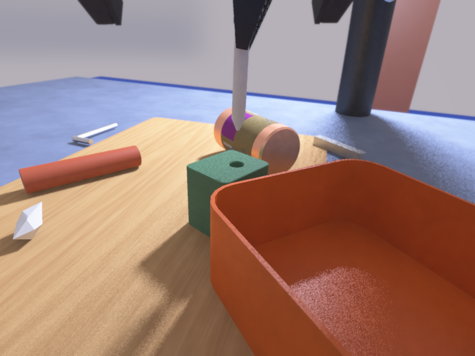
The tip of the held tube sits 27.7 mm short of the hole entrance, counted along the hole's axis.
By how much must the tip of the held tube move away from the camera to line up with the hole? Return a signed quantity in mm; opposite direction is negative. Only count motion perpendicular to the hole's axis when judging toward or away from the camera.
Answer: 0.0
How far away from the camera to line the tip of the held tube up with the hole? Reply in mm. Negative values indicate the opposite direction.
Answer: 0.0
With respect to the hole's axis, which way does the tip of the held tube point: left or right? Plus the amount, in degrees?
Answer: 0°
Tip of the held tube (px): (237, 130)
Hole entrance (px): (236, 164)
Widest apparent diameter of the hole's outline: 14 px
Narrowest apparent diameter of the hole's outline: 6 px
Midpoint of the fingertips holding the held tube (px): (242, 50)
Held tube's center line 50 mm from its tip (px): (241, 58)
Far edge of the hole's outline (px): (236, 161)
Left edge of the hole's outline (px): (229, 163)
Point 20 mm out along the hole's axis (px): (237, 139)
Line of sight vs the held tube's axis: 73°
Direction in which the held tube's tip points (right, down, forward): [-0.04, 0.90, 0.44]
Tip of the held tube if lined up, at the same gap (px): (237, 130)
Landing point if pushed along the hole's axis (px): (236, 164)
